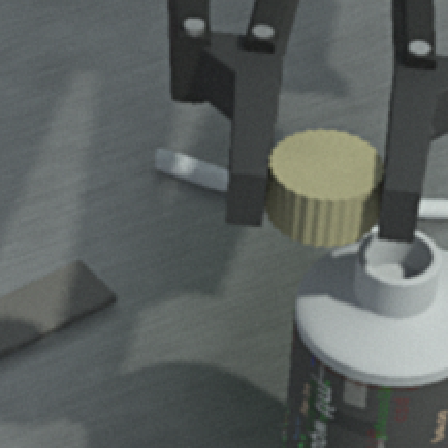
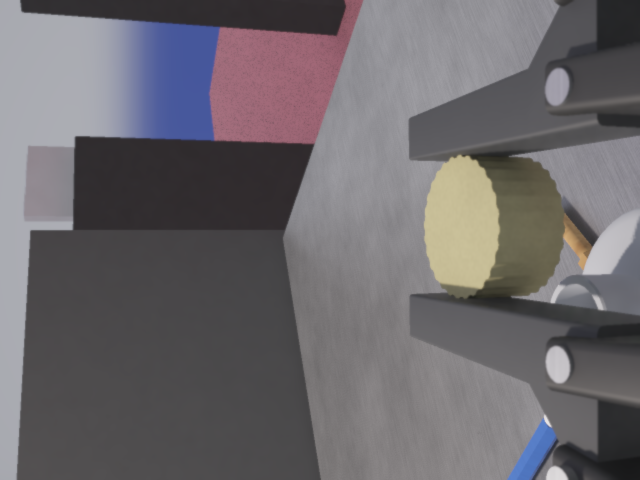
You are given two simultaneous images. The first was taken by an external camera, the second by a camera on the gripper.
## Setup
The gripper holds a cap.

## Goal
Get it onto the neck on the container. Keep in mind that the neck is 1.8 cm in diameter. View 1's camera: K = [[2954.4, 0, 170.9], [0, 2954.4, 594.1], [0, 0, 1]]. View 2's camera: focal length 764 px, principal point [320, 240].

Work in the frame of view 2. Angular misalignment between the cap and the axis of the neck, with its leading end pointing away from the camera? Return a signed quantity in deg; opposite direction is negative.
+5
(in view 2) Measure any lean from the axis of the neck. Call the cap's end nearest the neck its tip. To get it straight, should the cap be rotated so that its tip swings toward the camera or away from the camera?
Toward the camera
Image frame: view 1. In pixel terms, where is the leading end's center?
[322, 210]
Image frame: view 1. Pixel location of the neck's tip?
[399, 255]
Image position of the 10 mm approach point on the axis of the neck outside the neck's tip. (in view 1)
[403, 221]
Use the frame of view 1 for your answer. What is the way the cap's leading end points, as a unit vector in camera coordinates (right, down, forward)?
[-0.05, 0.69, 0.72]
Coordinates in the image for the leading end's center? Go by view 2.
[519, 226]
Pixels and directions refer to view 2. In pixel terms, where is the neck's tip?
[575, 324]
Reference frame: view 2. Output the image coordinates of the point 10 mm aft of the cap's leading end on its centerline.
[470, 227]
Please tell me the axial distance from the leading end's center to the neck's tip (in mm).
11.0 mm
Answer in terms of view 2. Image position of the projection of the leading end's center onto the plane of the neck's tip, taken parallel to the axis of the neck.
[574, 226]
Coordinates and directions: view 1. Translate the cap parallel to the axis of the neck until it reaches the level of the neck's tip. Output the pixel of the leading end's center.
[318, 248]
